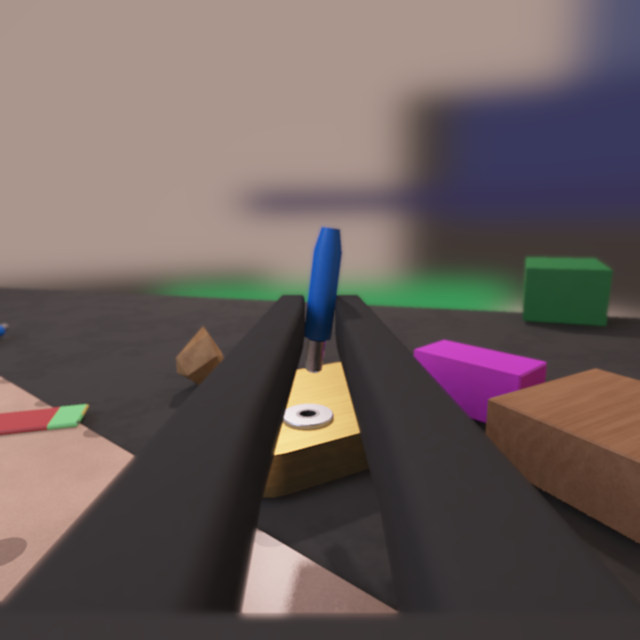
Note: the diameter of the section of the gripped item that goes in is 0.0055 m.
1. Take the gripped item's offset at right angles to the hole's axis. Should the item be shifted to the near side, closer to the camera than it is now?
No

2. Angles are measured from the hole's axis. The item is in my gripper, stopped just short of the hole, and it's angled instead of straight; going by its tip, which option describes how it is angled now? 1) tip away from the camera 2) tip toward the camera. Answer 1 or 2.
2

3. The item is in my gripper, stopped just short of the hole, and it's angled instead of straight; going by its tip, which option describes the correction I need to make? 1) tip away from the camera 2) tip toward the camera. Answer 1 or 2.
1

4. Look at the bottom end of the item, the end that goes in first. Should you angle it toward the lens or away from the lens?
away

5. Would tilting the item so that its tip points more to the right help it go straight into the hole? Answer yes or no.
yes

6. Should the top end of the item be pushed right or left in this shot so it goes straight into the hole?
Left.

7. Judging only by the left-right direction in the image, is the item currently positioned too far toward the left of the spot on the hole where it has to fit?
No
